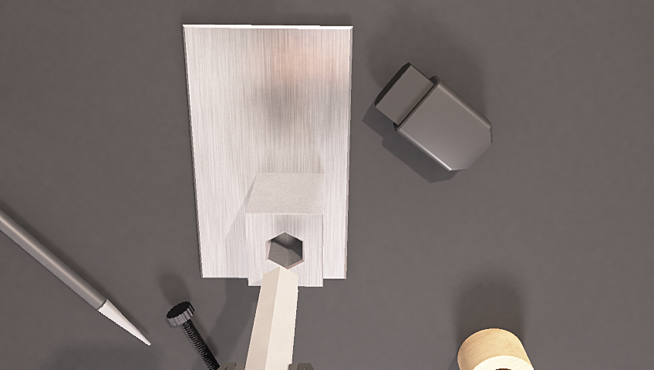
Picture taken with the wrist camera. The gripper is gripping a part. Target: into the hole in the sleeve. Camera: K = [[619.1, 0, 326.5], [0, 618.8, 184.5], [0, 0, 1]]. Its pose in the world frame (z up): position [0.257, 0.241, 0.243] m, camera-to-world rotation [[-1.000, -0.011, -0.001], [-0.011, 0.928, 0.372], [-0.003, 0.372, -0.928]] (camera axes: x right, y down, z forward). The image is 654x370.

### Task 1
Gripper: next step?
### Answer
It's lined up and straight, so push it straight in.
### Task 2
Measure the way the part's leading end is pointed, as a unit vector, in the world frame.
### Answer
[0.00, 0.00, -1.00]
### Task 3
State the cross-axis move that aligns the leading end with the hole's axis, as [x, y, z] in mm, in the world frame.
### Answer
[0.0, -0.5, 0.0]
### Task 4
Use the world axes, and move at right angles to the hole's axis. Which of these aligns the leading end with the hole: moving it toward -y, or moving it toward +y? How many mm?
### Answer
0 mm
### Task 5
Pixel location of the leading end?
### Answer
(280, 283)
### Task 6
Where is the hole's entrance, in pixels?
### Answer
(285, 251)
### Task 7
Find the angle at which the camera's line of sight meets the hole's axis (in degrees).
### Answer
28.2°
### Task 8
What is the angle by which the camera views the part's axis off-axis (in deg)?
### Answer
31.2°
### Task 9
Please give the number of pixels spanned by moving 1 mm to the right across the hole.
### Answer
2.8
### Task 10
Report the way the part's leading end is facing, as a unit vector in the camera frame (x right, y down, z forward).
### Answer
[0.00, -0.37, 0.93]
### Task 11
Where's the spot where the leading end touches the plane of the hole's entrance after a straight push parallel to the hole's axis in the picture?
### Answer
(285, 252)
